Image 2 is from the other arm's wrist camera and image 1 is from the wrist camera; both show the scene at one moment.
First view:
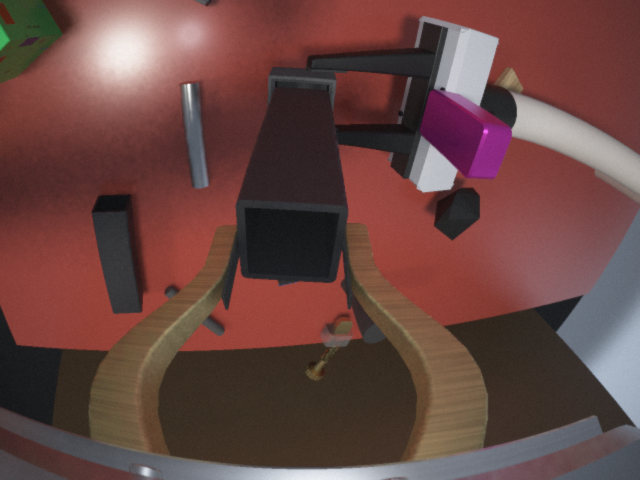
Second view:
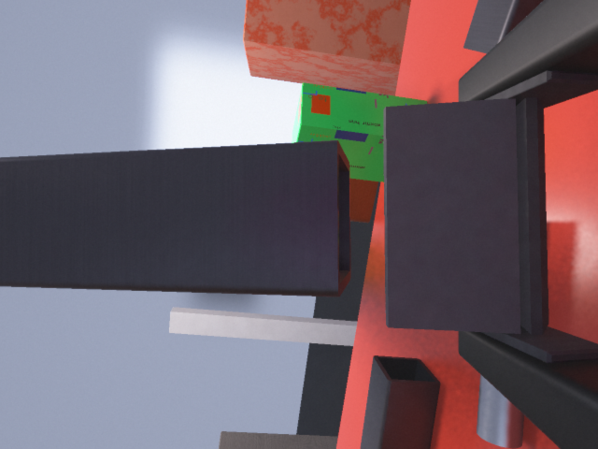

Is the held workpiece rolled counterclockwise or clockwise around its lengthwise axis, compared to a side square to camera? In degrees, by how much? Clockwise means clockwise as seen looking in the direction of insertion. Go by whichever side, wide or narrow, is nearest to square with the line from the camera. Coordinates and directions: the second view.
1.3° counterclockwise
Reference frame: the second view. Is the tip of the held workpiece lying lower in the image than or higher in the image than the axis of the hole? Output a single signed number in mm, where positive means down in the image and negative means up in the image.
0.1
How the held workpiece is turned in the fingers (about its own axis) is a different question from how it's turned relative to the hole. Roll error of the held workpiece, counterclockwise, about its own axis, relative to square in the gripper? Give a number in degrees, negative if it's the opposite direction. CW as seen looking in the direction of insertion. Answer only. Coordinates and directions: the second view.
-5.6
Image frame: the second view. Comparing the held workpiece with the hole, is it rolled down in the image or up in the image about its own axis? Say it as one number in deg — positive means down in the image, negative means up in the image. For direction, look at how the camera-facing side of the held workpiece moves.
0.0
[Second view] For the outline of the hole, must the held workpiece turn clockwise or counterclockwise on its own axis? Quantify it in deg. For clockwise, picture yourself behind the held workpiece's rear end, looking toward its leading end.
0.0°
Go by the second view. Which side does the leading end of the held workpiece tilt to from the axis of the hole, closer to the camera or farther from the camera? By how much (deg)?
0.1° farther
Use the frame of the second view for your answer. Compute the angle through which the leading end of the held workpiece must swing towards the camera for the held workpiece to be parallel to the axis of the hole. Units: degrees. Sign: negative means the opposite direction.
0.1
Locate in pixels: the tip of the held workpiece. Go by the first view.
(300, 113)
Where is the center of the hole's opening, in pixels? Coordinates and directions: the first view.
(300, 108)
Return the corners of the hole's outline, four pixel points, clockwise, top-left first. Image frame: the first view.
(274, 81), (329, 85), (324, 134), (272, 131)
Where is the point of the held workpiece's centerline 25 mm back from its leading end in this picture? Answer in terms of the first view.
(298, 130)
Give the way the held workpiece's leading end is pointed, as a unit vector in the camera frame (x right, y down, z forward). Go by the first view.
[-0.01, -0.65, 0.76]
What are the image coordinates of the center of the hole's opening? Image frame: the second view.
(384, 218)
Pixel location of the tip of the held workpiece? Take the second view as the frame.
(345, 219)
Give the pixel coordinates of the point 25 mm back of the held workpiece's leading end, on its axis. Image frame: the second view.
(238, 220)
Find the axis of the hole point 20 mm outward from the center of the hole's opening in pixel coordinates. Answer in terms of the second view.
(295, 219)
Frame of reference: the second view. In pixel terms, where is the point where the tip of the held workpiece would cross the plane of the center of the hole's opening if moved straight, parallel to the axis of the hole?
(384, 219)
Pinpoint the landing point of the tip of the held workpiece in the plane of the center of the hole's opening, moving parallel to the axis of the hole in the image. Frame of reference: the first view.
(300, 108)
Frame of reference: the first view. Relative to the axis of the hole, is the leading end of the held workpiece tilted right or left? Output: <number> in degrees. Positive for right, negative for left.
-0.1
